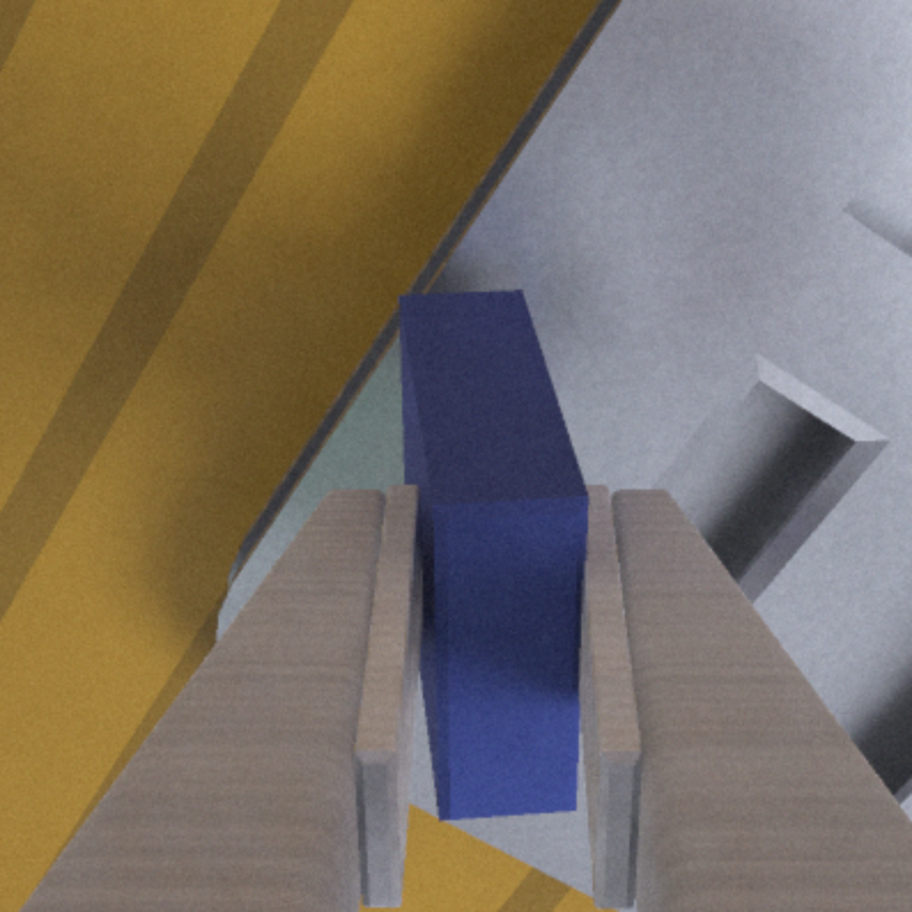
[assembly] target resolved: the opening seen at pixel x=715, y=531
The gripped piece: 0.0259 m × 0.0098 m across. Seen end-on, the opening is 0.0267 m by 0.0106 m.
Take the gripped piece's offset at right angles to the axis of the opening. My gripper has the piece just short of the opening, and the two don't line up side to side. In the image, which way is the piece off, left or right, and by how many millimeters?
Left, 20.3 mm
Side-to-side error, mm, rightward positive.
-20.3 mm
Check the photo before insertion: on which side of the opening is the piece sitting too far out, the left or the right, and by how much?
The left, 20.3 mm
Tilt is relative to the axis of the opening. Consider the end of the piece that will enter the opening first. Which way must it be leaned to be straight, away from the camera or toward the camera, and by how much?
Away from the camera, 5°
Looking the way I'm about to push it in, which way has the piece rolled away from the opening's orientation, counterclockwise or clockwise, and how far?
Counterclockwise, 33°.
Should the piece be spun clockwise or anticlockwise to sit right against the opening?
clockwise
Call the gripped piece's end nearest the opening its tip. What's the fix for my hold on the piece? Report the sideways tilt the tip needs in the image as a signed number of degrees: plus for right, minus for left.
5°
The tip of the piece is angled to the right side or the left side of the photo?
It is angled to the left side.
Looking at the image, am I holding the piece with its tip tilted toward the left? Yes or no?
Yes
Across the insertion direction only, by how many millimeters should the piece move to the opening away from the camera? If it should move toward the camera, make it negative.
+14.7 mm
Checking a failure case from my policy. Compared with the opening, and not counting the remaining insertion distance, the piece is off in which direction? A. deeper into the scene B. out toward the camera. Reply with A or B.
B
